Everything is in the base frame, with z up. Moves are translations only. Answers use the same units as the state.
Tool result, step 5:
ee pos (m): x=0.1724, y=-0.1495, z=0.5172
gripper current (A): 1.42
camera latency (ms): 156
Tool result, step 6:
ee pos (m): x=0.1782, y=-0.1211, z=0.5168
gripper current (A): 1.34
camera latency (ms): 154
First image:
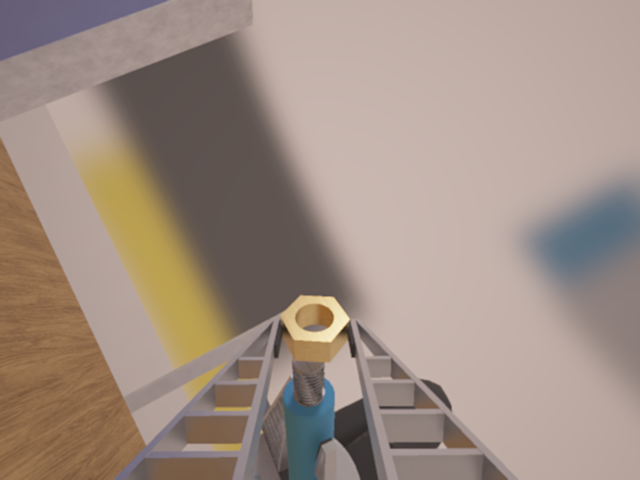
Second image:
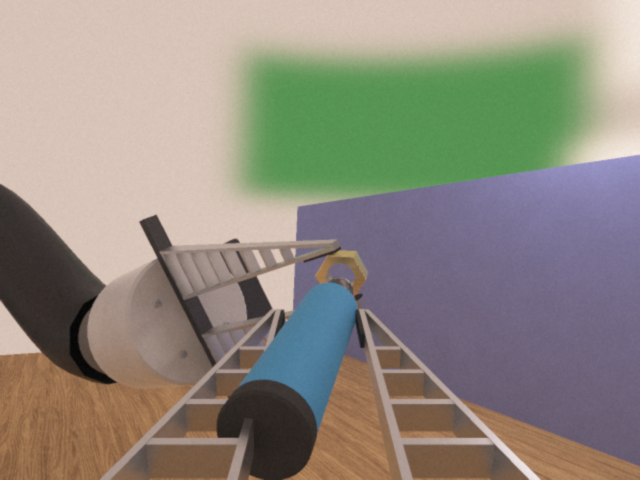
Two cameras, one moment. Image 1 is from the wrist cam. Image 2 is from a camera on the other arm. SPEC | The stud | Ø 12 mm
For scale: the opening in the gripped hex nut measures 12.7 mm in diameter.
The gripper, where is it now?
x=0.1782, y=-0.1211, z=0.5168

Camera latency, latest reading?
154 ms

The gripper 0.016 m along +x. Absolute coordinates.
x=0.1942, y=-0.1211, z=0.5168
